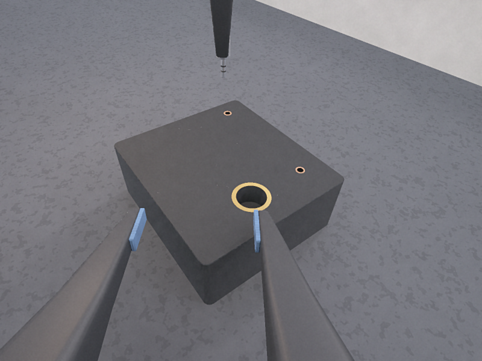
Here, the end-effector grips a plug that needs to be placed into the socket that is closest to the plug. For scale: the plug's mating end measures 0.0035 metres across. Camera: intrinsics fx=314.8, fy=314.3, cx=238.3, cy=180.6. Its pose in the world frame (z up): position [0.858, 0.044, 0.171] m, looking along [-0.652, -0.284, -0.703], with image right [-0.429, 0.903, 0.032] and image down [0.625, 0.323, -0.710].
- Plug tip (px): (223, 77)
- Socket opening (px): (227, 113)
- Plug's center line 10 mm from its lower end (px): (223, 62)
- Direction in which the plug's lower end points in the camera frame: [-0.03, 0.71, 0.70]
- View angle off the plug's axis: 64°
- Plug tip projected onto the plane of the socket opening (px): (223, 112)
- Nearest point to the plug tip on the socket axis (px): (228, 77)
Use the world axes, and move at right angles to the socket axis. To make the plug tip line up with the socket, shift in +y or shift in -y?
+y
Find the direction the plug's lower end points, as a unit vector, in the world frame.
[0.00, 0.00, -1.00]
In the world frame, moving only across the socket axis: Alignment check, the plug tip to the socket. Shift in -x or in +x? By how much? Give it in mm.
-x, 1.0 mm
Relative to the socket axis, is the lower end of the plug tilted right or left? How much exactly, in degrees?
0°
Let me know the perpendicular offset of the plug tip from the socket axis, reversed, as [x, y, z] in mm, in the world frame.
[-1.0, 3.0, 0.0]
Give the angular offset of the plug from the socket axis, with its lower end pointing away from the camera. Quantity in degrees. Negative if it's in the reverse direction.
0
